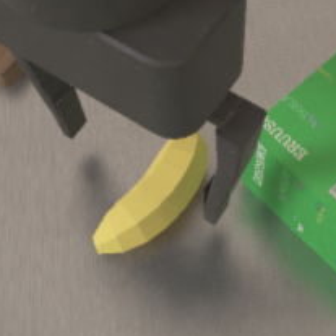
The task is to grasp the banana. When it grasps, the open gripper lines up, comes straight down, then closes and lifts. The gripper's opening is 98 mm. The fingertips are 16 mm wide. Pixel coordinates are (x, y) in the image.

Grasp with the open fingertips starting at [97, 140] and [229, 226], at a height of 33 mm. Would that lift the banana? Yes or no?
No
